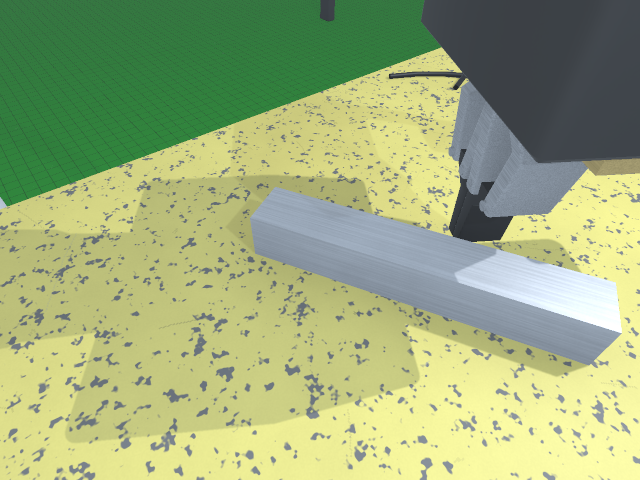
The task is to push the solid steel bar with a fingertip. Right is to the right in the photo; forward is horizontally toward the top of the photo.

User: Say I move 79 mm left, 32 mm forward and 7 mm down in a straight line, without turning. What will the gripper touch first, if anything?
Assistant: Nothing
